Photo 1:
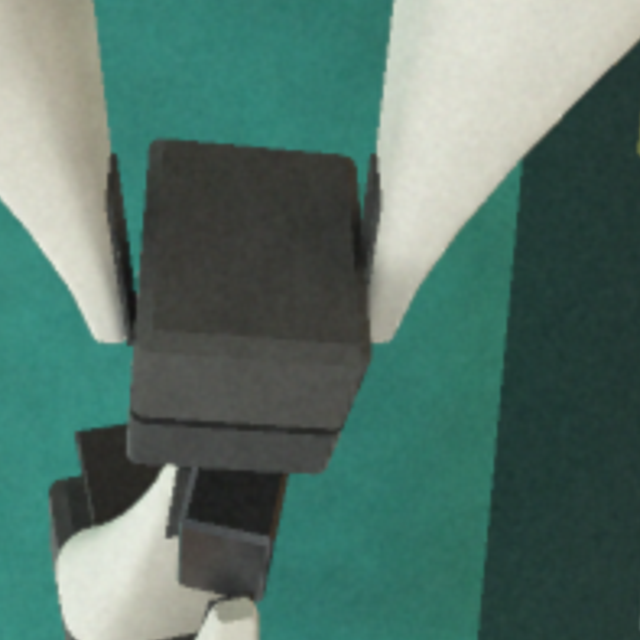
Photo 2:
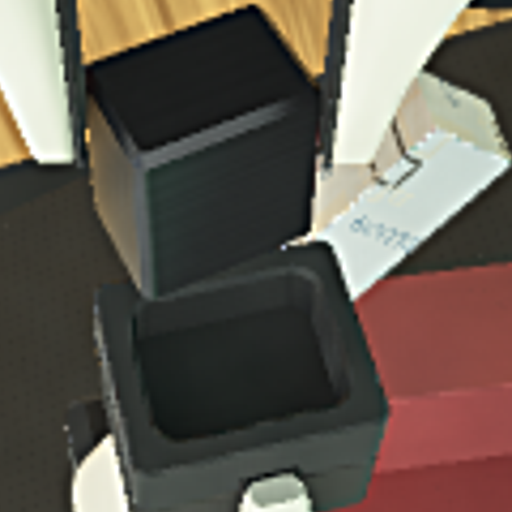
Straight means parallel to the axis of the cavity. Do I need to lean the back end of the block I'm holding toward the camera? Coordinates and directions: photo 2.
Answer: Yes.
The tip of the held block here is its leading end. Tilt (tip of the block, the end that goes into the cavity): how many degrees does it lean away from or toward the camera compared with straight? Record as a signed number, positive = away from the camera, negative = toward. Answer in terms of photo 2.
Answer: -3°
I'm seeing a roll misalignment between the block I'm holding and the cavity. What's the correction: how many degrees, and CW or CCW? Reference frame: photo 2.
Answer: 12° CW
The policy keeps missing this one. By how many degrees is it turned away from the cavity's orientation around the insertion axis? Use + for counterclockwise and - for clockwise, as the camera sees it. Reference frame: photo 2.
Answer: 12°
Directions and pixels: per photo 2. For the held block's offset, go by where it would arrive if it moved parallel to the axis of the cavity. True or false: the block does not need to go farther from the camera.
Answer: True
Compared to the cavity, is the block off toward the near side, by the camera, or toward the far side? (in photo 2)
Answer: Toward the far side, 2.8 mm.
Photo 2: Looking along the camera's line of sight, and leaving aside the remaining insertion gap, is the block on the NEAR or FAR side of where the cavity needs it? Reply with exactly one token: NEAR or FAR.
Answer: FAR
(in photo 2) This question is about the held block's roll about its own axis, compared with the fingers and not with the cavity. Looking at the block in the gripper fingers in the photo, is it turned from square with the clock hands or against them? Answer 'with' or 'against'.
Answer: against
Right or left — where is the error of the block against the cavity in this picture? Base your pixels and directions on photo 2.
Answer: Left
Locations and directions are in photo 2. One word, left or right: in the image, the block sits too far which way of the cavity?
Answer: left
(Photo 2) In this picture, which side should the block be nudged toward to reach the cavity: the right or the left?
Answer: It should be nudged toward the right.
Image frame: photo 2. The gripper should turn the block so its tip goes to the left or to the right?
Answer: So the tip goes to the left.
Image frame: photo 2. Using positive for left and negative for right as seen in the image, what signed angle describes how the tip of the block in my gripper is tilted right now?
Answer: -2°
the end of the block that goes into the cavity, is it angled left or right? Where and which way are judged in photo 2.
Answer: right
